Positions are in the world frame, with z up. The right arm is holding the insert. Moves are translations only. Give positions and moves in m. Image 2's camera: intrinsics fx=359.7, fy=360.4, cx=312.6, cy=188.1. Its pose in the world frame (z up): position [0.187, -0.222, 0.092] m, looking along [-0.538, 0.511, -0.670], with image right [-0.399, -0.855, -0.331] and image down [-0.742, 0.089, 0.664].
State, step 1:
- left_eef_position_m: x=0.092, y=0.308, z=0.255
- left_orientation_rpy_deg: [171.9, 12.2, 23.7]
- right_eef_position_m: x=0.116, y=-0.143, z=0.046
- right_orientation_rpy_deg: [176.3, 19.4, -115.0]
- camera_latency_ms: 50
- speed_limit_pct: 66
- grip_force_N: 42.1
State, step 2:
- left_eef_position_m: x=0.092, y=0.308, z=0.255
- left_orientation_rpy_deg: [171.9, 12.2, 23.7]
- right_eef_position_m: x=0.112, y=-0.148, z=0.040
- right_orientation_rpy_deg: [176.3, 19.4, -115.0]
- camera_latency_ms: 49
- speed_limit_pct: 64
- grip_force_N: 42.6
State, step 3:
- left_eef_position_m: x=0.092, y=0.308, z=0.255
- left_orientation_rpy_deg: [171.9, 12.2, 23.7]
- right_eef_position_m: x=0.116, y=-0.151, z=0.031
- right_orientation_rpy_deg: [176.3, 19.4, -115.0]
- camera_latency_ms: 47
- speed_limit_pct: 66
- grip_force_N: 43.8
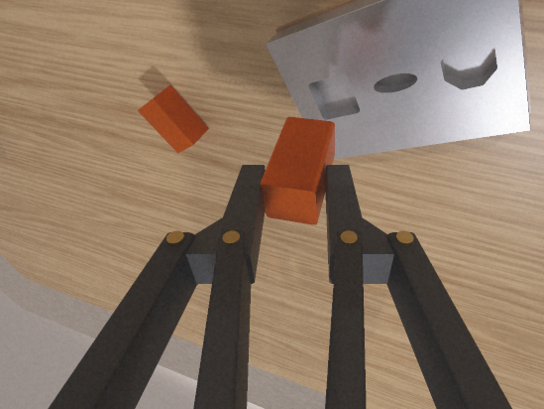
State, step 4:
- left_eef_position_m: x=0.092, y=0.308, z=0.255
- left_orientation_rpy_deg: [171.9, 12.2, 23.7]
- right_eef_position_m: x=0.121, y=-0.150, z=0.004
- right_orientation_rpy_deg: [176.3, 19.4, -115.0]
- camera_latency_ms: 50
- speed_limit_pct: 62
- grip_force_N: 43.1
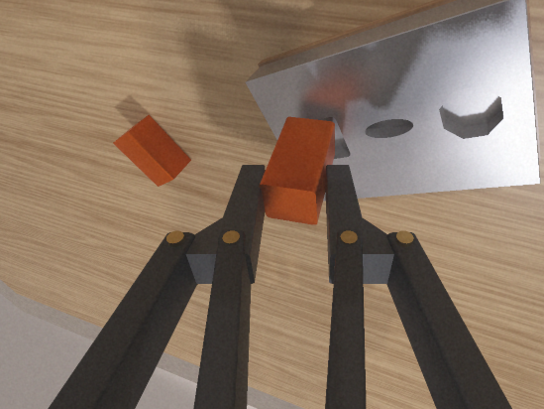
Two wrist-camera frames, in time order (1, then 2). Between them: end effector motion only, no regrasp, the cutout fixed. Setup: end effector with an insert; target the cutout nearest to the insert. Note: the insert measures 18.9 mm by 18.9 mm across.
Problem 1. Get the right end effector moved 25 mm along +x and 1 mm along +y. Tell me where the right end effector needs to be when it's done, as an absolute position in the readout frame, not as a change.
x=0.146, y=-0.149, z=0.004
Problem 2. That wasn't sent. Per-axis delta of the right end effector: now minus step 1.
x=0.005, y=-0.007, z=-0.042
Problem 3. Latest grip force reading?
43.1 N
